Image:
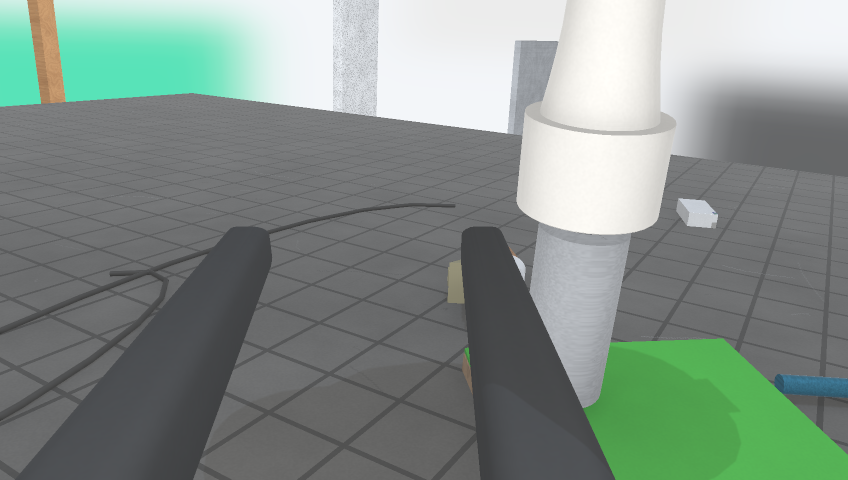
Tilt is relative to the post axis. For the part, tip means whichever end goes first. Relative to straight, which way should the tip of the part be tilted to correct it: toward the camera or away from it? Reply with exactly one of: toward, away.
toward
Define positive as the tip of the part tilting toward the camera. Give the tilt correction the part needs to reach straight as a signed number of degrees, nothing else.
3
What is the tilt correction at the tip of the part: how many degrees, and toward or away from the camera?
3° toward the camera
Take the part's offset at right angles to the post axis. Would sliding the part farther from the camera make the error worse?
No
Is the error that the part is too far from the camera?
No
